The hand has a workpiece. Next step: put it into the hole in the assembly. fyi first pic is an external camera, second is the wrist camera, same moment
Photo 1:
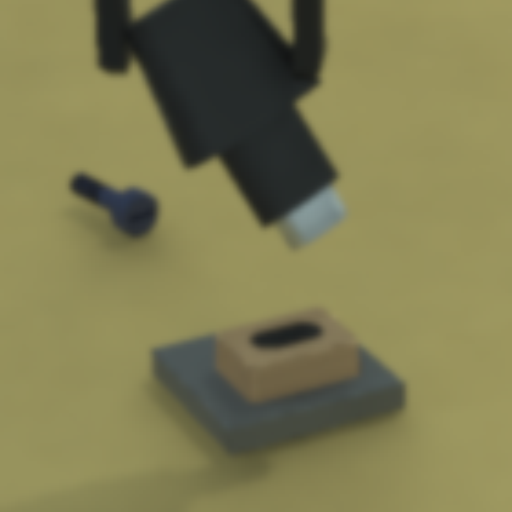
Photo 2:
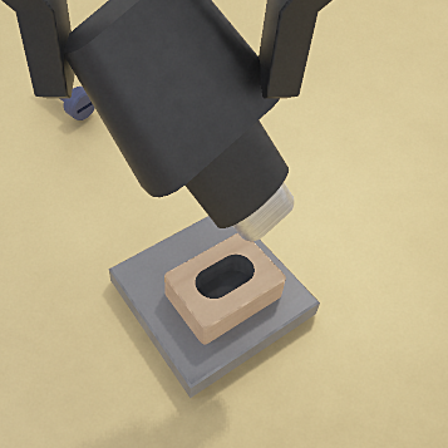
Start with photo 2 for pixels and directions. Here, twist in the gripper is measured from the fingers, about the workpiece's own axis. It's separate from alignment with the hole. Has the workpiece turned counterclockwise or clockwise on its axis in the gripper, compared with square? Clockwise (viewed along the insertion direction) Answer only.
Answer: Counterclockwise
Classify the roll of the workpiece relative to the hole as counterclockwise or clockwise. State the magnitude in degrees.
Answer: Clockwise, 3°
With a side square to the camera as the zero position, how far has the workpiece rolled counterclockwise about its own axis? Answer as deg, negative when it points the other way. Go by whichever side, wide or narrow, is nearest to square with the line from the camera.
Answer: +12
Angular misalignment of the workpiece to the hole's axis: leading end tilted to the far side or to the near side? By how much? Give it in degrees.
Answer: Near side, 1°
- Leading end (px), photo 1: (320, 232)
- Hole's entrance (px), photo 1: (286, 335)
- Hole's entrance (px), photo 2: (225, 275)
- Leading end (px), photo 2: (267, 218)
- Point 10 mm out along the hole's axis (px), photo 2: (227, 252)
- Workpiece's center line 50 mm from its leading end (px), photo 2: (139, 35)
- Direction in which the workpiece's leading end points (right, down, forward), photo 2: [0.53, 0.66, 0.53]
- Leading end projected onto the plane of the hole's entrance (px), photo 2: (256, 280)
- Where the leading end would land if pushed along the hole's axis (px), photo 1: (322, 340)
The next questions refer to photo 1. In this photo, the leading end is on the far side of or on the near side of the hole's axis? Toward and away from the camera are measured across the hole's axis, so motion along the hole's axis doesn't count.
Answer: Near side
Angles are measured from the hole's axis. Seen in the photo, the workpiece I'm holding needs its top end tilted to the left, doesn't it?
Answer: No
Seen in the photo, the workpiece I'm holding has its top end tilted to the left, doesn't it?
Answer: Yes
